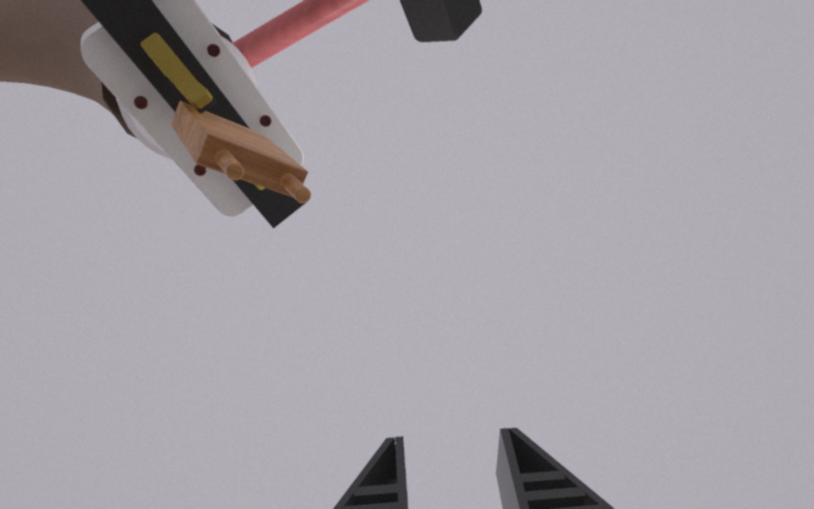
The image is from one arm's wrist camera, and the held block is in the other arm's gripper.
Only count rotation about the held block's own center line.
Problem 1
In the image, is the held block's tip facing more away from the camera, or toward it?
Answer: toward
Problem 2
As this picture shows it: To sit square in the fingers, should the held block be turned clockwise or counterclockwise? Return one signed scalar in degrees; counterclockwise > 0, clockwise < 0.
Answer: -31
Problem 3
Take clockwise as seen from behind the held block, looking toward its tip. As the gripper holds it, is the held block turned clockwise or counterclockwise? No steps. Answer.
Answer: clockwise
